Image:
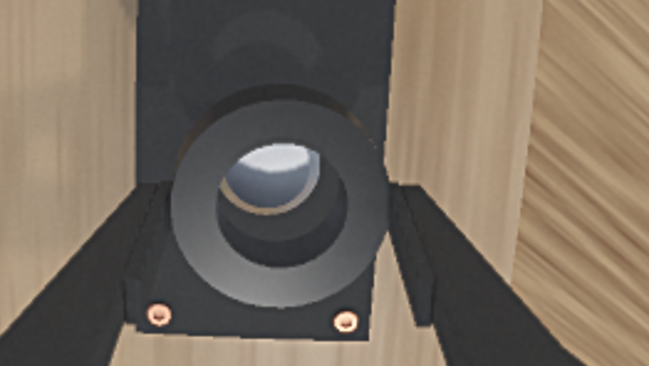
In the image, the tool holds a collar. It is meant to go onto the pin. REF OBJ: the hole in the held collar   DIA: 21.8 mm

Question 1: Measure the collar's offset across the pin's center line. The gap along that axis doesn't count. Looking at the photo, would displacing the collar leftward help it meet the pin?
Yes
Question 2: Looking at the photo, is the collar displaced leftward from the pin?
No
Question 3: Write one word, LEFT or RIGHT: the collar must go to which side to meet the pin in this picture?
LEFT
